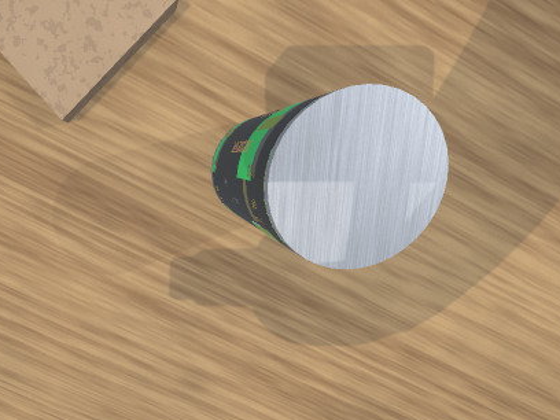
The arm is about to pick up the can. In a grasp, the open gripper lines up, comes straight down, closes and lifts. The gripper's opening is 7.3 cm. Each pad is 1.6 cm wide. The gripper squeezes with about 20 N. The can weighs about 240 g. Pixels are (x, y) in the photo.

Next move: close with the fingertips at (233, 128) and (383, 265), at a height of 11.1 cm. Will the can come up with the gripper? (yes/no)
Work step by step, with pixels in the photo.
Way in: clear.
The fingers overlap it by 2.3 cm from their tips.
Width at the pads: 5.2 cm
Once gripped, the pads press on it about 5° from head-on.
Weight: about 240 g
Center of mass: (293, 173), 0.9 cm horizontally from the middle of where it's gripped
The pads can hold that.
Answer: yes
